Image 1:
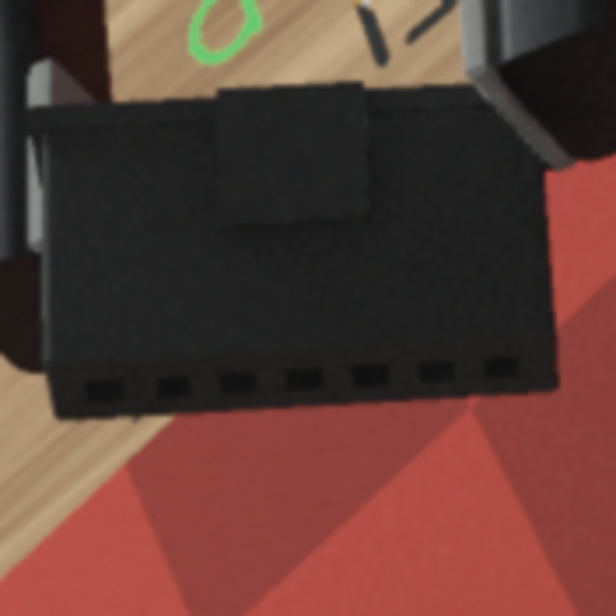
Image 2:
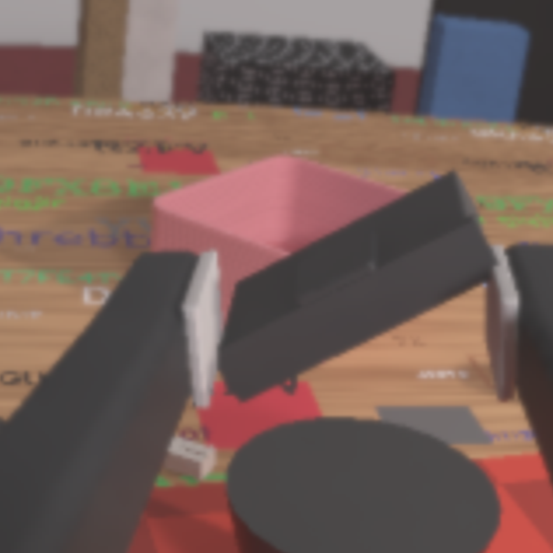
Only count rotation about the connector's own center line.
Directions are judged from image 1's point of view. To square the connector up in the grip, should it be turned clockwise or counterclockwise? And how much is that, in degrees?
counterclockwise, 28 degrees

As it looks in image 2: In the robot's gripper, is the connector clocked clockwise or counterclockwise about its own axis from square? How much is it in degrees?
counterclockwise, 28 degrees

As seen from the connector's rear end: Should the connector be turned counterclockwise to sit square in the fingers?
no

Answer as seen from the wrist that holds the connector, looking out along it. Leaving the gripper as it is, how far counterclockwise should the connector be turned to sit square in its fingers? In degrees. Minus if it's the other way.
-28

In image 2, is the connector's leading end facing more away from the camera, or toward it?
away

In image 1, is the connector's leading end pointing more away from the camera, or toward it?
toward
